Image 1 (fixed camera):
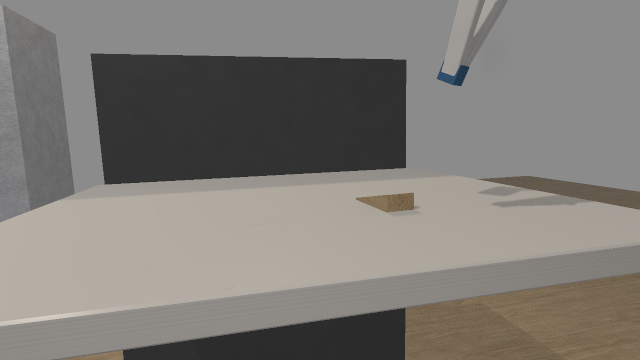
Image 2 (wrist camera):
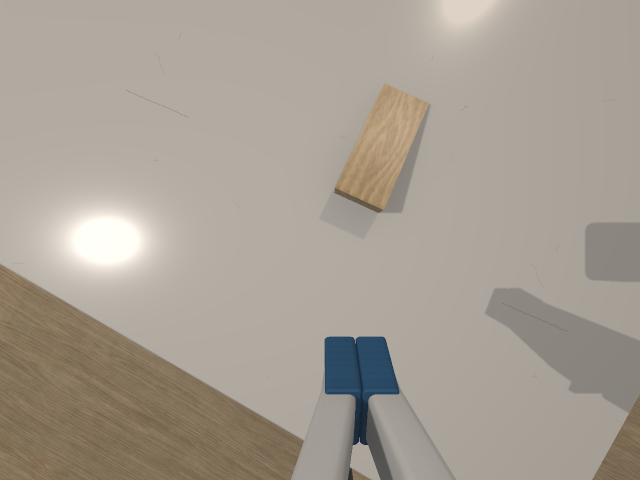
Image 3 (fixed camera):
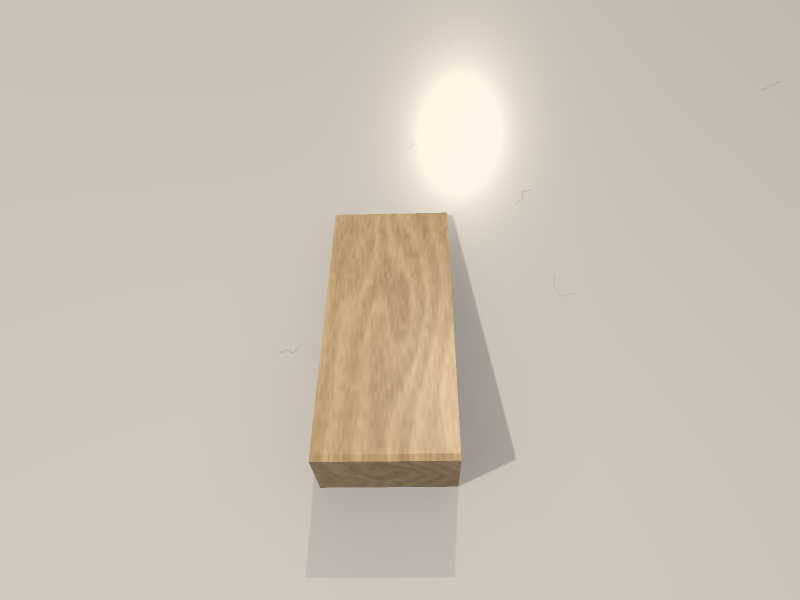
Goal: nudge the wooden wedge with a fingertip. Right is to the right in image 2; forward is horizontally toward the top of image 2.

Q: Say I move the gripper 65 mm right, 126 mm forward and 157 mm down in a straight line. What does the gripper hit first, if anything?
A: The wooden wedge
